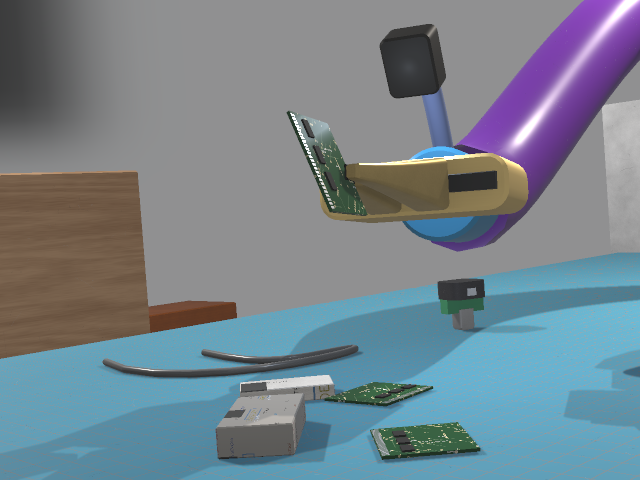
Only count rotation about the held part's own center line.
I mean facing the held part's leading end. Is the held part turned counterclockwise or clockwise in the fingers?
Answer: counterclockwise
